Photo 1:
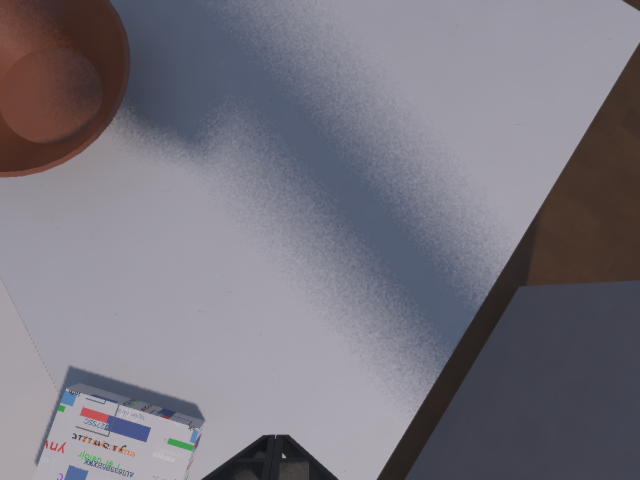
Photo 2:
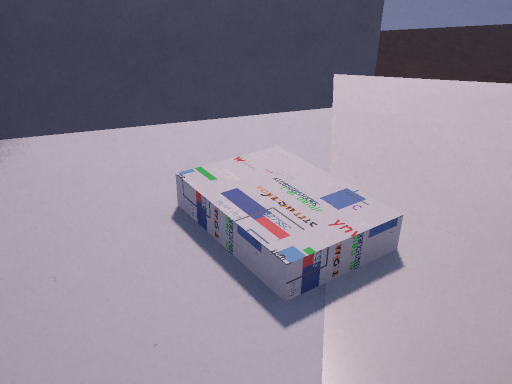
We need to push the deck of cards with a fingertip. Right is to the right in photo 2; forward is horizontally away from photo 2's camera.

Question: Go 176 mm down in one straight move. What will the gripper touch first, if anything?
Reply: Nothing
